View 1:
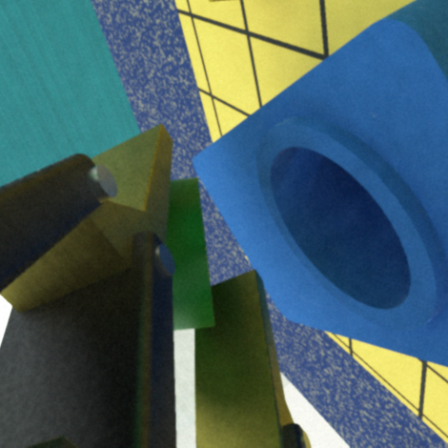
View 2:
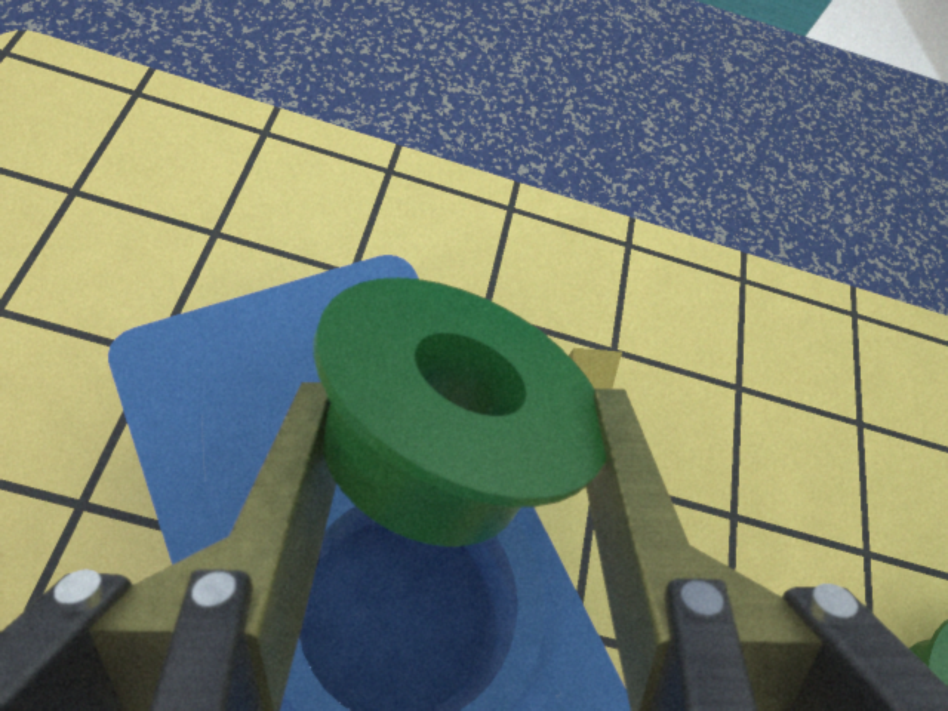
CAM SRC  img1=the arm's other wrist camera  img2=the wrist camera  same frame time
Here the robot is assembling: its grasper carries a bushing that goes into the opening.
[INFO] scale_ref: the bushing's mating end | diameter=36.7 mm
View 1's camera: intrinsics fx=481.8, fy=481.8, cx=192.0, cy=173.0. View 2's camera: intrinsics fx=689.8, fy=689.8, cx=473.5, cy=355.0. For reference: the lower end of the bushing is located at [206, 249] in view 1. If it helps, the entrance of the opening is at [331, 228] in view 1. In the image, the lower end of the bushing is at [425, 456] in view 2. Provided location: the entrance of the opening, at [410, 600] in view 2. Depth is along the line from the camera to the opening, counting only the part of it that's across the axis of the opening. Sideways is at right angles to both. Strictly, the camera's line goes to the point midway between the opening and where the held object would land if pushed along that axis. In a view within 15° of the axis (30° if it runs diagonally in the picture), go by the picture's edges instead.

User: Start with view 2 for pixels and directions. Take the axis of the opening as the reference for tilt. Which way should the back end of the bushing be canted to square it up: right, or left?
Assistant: It should be canted left.
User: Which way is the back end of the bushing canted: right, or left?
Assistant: It's canted right.
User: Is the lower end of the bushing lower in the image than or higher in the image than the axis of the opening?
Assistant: higher
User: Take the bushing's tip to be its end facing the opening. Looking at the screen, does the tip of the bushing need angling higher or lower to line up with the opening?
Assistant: Higher
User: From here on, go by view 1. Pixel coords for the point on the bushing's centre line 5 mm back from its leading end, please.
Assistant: [186, 252]
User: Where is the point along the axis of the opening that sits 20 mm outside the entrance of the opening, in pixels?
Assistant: [262, 277]
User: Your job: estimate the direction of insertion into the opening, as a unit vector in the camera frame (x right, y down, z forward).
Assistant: [0.82, -0.49, 0.30]
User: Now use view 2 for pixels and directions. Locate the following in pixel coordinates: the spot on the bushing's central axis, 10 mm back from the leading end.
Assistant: [447, 416]
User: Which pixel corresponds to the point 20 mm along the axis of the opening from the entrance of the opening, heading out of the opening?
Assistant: [424, 586]
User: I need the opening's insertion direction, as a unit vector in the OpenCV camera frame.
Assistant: [-0.20, 0.43, 0.88]
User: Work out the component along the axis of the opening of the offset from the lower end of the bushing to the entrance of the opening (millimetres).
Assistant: 22.5 mm
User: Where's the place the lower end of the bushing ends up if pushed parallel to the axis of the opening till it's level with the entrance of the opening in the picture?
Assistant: [410, 489]
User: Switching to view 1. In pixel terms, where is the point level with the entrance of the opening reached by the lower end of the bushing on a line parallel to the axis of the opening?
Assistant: [275, 204]
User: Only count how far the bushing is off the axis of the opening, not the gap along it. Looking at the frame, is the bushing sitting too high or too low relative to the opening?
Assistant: Too high
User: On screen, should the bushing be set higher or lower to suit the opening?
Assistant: lower
